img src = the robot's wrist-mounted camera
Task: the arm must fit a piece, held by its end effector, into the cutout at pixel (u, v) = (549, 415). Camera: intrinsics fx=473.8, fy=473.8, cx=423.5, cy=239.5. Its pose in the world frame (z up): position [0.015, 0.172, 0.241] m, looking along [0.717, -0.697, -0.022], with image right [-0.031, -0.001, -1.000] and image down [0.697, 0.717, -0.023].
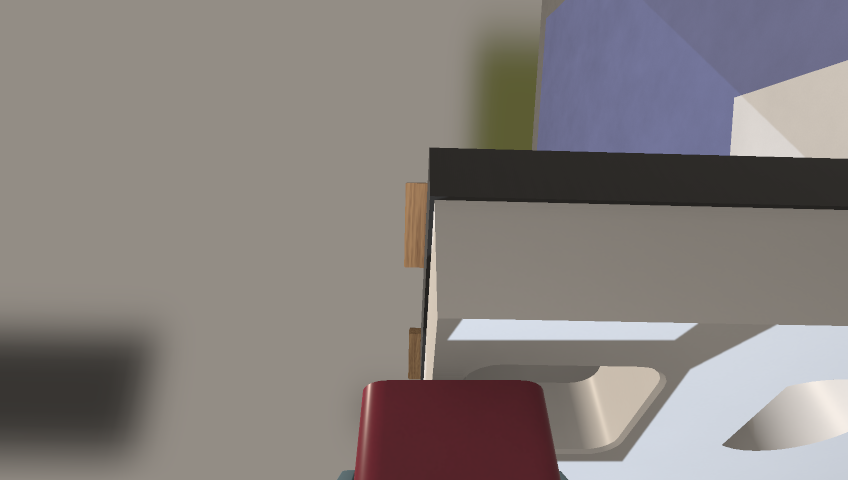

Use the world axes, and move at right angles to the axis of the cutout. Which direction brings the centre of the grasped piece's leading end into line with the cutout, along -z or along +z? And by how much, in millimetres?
-z, 24 mm

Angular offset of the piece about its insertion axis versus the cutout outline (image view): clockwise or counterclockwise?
counterclockwise

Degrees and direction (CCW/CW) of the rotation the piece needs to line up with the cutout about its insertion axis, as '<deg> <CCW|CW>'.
2 CW

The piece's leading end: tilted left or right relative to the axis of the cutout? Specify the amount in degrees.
0°

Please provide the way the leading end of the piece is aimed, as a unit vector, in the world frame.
[0.03, -1.00, 0.00]

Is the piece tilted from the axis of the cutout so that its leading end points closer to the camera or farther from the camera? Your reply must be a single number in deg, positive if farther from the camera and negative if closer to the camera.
0

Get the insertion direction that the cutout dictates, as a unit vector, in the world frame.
[0.03, -1.00, 0.00]

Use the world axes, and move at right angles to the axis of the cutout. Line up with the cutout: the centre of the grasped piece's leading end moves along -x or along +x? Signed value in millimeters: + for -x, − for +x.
1

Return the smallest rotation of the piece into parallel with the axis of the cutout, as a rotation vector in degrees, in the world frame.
[0, 0, 0]
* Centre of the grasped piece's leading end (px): (450, 422)
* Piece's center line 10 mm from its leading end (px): (452, 464)
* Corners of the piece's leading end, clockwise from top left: (360, 380), (547, 380), (521, 455), (373, 455)
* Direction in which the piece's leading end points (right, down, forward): [0.00, -0.69, 0.72]
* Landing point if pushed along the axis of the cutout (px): (450, 416)
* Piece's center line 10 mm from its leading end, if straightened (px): (452, 464)
